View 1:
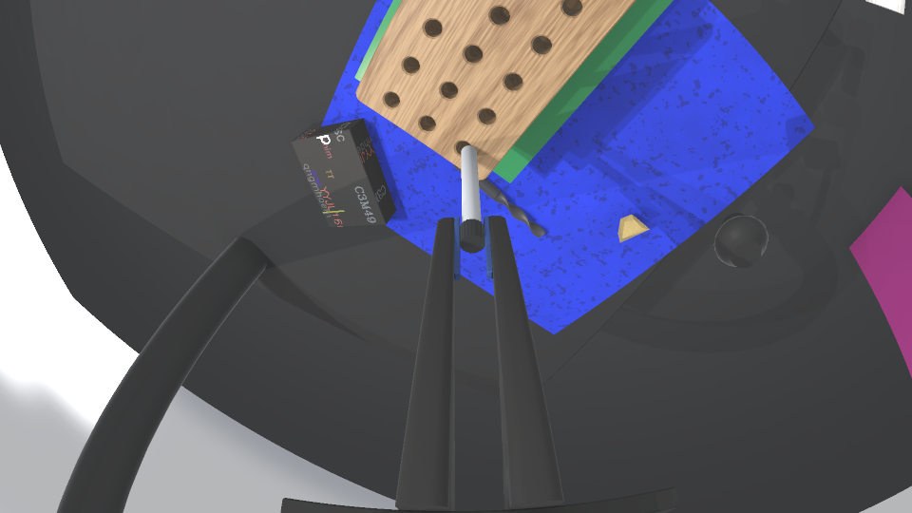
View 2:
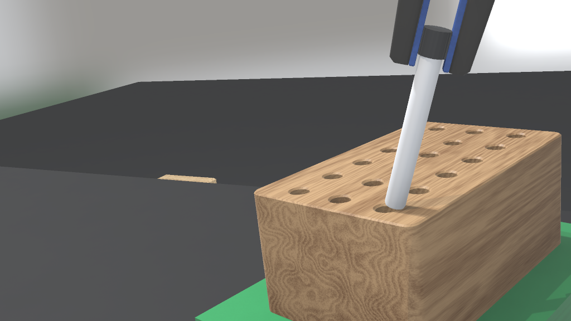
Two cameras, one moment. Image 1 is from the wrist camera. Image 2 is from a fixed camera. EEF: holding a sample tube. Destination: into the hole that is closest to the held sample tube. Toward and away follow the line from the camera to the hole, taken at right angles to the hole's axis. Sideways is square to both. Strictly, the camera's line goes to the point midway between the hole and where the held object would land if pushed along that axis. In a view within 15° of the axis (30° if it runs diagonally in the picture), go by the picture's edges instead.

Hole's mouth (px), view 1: [463, 149]
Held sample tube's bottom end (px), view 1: [468, 151]
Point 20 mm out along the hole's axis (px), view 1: [452, 166]
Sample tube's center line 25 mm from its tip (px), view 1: [469, 178]
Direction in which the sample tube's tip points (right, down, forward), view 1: [0.00, -0.70, 0.71]
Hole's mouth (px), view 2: [386, 207]
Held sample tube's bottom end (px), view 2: [394, 204]
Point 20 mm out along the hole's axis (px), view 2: [382, 160]
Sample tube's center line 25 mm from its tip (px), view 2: [408, 147]
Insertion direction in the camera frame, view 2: [0.11, 0.95, 0.28]
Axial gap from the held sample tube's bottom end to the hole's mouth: 1 mm
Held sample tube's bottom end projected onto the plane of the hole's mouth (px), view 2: [394, 207]
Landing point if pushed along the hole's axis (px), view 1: [469, 150]

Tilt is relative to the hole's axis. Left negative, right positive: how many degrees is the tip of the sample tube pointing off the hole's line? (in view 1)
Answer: -17°

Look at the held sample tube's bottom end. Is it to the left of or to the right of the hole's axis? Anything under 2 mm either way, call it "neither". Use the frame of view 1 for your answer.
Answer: Right

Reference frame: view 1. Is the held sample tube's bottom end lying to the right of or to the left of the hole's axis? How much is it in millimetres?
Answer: Right, 3 mm

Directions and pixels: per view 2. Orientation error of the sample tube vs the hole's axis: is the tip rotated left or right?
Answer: Left

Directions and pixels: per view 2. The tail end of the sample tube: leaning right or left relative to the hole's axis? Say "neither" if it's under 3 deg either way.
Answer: Right
